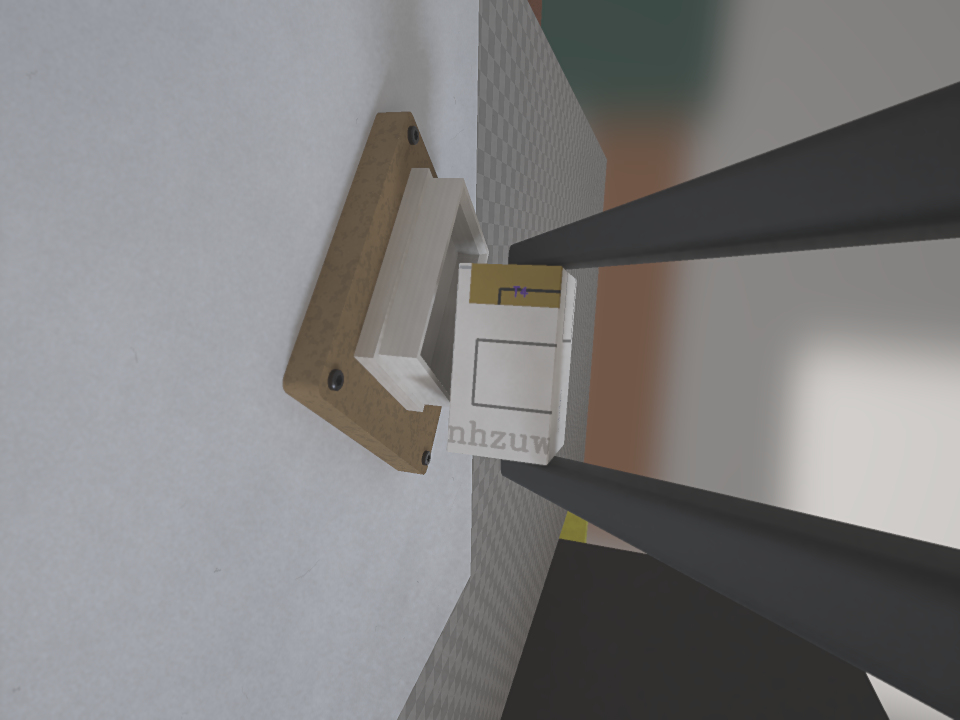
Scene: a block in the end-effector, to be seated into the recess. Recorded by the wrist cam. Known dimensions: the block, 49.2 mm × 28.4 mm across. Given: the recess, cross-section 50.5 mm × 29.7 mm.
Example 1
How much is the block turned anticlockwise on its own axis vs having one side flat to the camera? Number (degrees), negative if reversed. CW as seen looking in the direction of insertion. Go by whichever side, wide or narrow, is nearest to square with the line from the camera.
3
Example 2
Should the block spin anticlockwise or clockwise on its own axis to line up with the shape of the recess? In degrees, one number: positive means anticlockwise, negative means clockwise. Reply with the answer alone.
-26
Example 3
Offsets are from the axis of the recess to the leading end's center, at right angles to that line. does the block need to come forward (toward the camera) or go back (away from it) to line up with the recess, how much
back, 8.3 mm
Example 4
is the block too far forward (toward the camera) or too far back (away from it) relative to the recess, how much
too far forward, 8.3 mm
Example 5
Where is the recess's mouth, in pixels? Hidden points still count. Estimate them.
(458, 296)
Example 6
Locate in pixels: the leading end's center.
(468, 356)
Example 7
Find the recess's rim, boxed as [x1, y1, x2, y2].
[424, 196, 485, 392]
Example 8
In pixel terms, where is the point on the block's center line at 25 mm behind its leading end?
(556, 364)
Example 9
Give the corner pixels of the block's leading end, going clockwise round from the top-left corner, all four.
(458, 262), (488, 275), (477, 434), (446, 451)
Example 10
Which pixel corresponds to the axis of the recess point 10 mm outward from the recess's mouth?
(490, 298)
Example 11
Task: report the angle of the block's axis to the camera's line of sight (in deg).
72 degrees
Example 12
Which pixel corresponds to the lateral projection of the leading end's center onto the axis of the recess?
(481, 298)
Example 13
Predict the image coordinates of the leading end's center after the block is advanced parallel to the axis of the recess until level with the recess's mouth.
(445, 354)
